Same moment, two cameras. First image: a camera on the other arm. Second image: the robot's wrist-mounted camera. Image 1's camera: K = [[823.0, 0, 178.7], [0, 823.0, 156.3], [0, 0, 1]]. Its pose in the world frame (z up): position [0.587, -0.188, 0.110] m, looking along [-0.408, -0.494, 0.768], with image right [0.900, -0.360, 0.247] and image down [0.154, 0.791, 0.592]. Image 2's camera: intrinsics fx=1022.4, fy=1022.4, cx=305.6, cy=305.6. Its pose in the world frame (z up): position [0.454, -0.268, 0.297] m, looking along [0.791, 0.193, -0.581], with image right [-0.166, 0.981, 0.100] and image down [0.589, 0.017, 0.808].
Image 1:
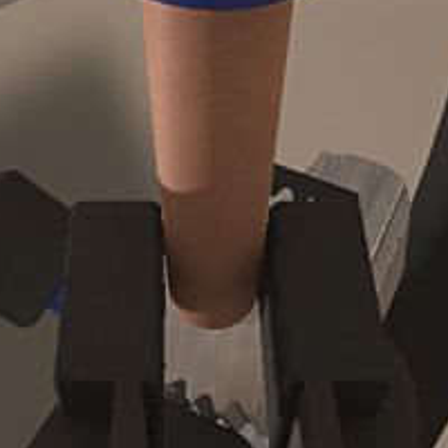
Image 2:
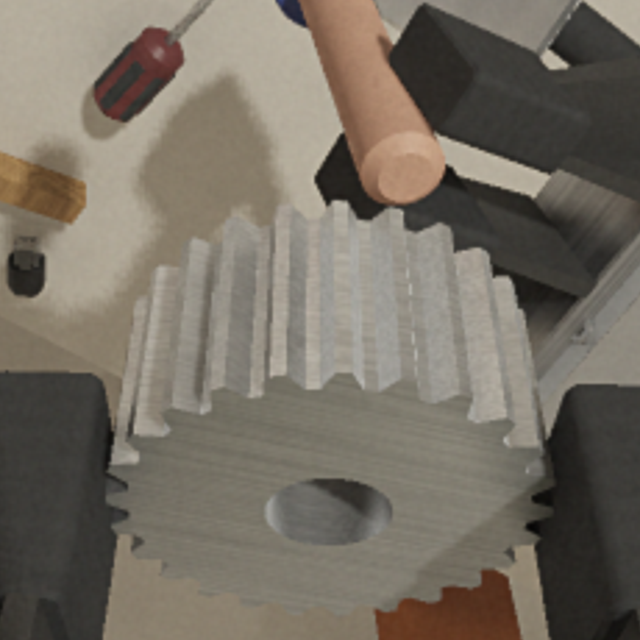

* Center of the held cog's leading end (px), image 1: [247, 291]
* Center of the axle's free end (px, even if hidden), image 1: [213, 293]
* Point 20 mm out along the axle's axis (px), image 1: [212, 348]
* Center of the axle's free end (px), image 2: [406, 177]
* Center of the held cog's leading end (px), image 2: [327, 348]
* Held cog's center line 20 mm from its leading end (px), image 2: [328, 510]
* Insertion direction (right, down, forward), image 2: [-0.15, -0.65, 0.74]
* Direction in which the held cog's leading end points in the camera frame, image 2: [0.01, -0.73, 0.68]
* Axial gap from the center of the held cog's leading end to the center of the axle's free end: 32.3 mm
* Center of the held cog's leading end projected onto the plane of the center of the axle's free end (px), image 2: [285, 179]
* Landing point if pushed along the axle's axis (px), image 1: [257, 196]
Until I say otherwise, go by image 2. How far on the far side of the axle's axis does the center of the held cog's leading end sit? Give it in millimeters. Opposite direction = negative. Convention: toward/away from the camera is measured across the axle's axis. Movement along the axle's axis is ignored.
-6.0
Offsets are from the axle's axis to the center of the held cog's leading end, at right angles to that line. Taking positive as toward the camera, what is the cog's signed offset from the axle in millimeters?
+6.0 mm
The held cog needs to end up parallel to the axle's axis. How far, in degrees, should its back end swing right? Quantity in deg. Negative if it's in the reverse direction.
10
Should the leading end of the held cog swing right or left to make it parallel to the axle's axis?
Left
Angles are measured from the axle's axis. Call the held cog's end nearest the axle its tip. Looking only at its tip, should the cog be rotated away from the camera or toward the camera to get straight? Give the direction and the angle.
Away from the camera, 3°
